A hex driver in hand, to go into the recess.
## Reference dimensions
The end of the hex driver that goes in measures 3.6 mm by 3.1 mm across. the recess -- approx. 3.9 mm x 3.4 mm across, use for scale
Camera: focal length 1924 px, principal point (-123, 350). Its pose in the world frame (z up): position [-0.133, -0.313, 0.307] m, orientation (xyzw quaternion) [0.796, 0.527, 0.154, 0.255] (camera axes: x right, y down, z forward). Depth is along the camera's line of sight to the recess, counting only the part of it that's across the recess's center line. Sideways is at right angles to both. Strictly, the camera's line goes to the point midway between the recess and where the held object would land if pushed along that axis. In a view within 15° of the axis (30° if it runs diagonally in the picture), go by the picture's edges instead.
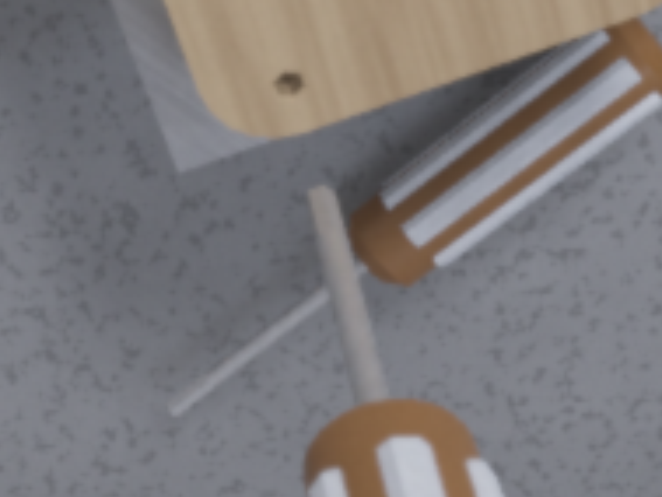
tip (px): (320, 196)
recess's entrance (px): (289, 85)
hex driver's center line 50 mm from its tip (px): (388, 463)
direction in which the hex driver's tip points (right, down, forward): [0.05, -0.59, 0.81]
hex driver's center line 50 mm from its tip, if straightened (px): (403, 453)
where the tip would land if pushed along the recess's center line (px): (284, 88)
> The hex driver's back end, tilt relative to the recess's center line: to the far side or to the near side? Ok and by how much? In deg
far side, 1°
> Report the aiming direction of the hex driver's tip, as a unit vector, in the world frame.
[-0.01, 0.03, -1.00]
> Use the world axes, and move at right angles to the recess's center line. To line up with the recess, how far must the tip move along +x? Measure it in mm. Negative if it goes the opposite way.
0
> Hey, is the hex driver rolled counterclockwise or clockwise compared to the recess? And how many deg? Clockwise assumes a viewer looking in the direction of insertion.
Can't tell exactly from this view: probably between 42° clockwise and 8° clockwise. I'd look again from closer, or from another side.
